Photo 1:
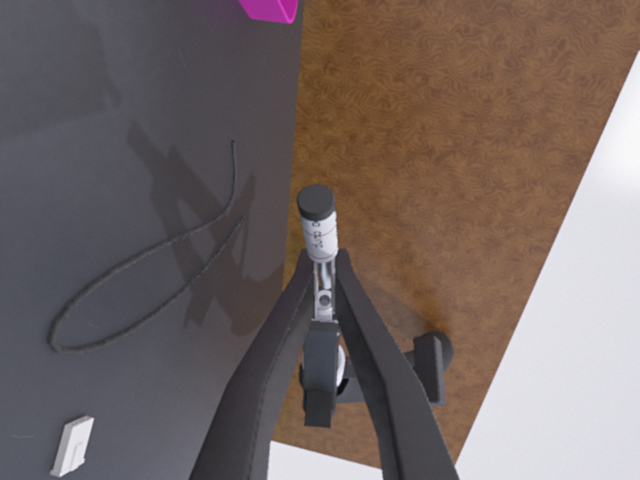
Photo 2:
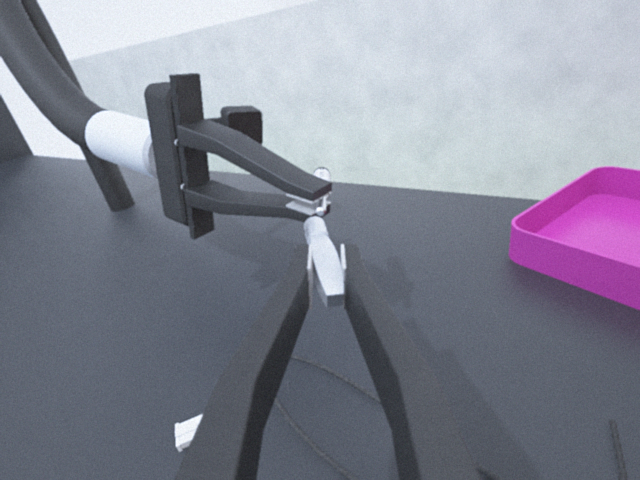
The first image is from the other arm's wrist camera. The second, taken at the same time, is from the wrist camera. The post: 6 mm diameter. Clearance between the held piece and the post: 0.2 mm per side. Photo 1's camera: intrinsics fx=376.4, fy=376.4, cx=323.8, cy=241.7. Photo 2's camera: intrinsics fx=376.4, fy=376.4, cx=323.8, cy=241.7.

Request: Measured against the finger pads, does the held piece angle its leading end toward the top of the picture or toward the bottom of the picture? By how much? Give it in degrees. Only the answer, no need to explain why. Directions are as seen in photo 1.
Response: 9° down
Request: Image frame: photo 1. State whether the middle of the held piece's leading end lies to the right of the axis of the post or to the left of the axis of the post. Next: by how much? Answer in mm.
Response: 2.3 mm left
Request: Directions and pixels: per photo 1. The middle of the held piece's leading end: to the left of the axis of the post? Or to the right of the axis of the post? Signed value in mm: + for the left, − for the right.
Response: 2.3
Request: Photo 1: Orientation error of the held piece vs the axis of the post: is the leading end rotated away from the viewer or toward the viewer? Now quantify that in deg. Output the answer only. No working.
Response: 10° toward
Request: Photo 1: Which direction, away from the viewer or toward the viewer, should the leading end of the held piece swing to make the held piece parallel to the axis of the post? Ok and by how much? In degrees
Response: 10° away
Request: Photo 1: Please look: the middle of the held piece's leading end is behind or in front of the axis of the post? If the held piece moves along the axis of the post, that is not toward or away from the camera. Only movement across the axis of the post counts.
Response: In front
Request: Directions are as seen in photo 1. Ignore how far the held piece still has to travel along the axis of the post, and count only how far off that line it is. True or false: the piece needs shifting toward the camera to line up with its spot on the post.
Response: False
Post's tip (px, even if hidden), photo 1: (326, 284)
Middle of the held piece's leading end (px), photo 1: (324, 300)
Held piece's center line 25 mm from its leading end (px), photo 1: (324, 308)
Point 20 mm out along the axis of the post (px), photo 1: (328, 298)
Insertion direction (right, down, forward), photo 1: [-0.06, -0.49, -0.87]
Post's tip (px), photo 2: (320, 213)
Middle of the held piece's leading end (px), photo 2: (314, 225)
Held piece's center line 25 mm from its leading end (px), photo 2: (320, 249)
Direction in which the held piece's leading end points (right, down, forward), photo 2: [-0.16, -0.52, 0.84]
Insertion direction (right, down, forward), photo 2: [0.00, -0.45, 0.89]
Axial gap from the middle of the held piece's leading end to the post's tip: 14.3 mm
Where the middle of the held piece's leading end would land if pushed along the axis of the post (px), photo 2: (314, 215)
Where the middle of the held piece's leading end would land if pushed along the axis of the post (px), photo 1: (323, 290)
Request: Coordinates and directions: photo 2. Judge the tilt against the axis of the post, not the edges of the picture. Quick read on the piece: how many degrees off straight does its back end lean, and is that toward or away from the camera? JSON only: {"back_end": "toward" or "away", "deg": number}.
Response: {"back_end": "away", "deg": 4}
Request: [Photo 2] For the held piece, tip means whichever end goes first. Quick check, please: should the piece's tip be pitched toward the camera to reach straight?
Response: No
